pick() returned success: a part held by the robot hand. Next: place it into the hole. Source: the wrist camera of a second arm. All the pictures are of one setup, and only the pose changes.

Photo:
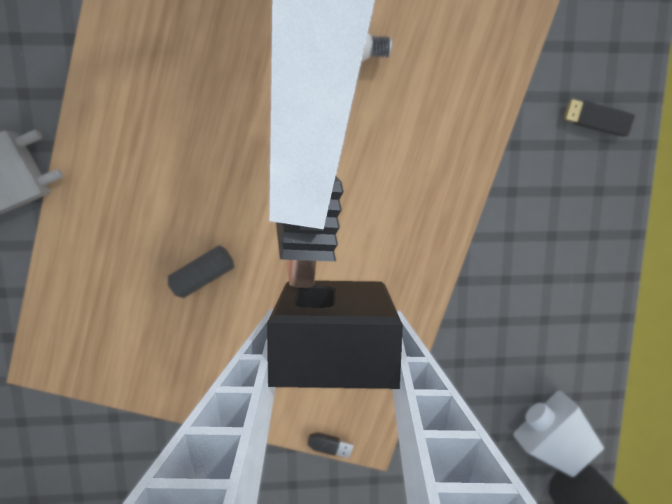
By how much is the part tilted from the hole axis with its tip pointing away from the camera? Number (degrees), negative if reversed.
9

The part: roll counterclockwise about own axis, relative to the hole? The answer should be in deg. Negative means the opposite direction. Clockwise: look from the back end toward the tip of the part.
10
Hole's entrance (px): (315, 295)

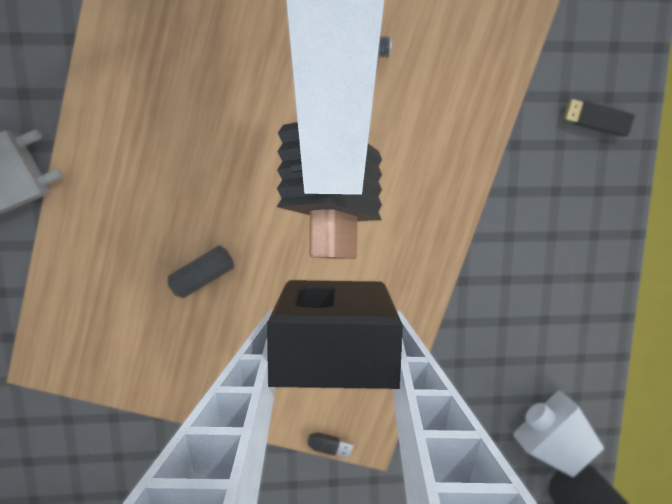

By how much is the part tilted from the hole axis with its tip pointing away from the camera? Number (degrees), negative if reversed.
-13

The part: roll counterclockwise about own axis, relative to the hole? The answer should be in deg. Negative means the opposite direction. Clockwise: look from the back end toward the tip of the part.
-27
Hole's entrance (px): (315, 295)

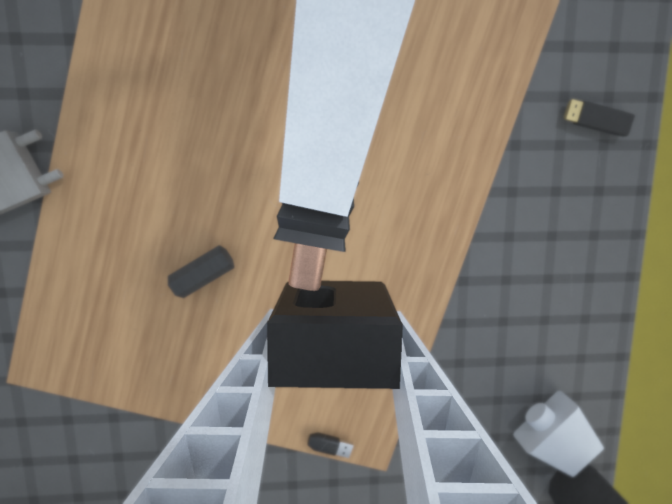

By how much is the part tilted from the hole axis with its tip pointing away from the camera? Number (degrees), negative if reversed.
2

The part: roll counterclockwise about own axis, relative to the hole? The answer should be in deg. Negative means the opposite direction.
0
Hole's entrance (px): (315, 295)

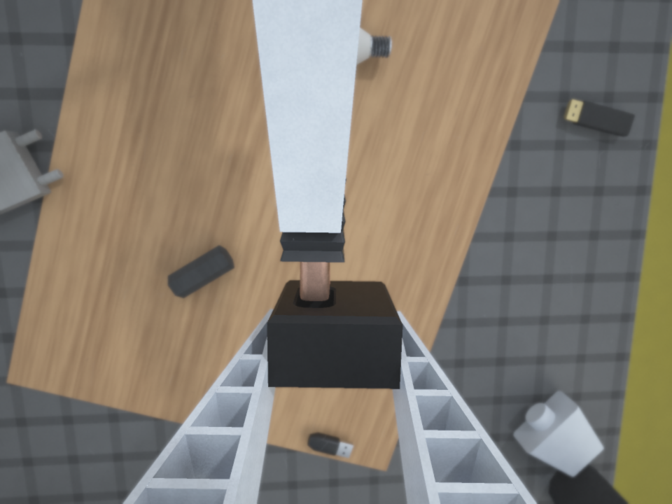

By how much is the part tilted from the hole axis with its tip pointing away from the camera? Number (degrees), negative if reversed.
0

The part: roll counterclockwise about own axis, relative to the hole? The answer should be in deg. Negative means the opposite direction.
0
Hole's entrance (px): (315, 295)

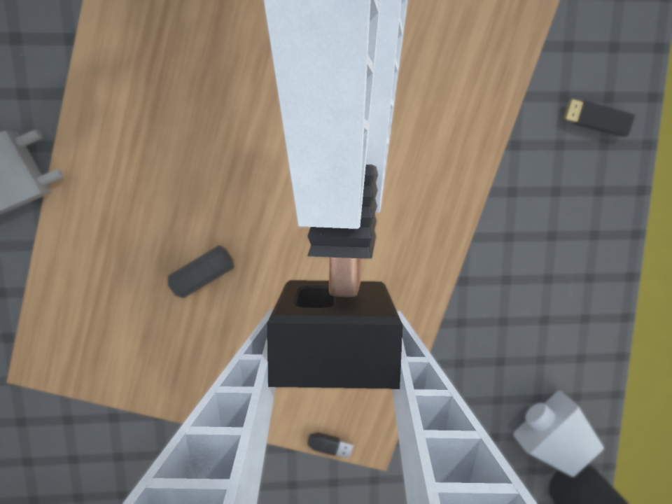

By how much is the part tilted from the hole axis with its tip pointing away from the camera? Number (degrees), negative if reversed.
0

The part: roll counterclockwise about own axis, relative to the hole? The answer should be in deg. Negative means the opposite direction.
-7
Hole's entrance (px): (315, 295)

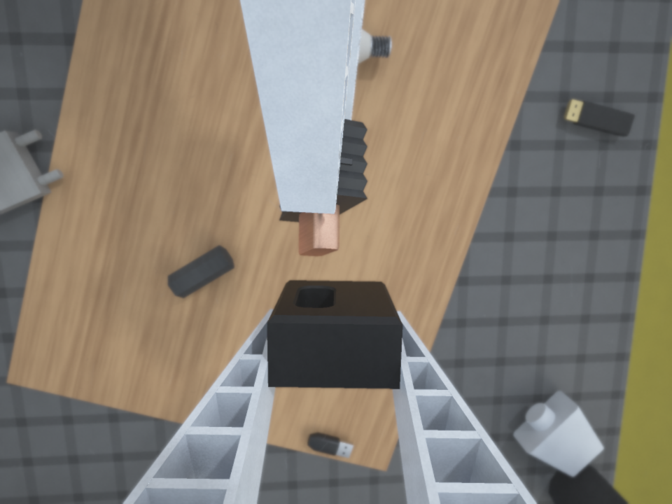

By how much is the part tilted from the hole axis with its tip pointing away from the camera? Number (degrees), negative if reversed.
-19

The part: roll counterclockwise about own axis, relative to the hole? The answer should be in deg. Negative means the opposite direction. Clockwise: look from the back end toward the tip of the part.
21
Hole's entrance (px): (315, 295)

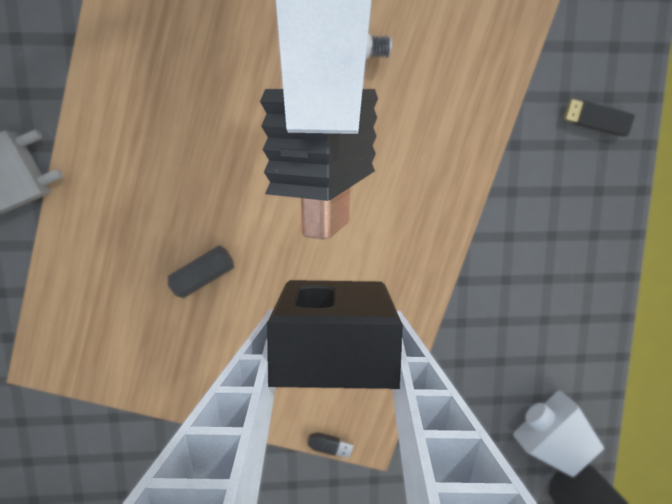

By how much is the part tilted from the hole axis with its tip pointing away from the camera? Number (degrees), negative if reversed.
11

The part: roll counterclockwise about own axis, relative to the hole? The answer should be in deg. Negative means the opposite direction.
-20
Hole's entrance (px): (315, 295)
